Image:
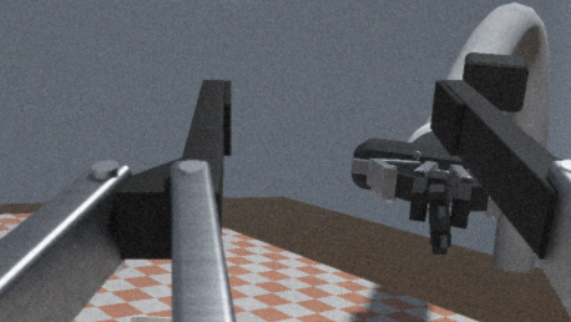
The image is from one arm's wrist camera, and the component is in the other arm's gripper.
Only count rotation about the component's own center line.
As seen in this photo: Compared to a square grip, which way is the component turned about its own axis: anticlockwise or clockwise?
Anticlockwise
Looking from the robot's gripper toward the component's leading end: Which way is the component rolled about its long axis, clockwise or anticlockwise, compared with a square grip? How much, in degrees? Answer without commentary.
10 degrees clockwise
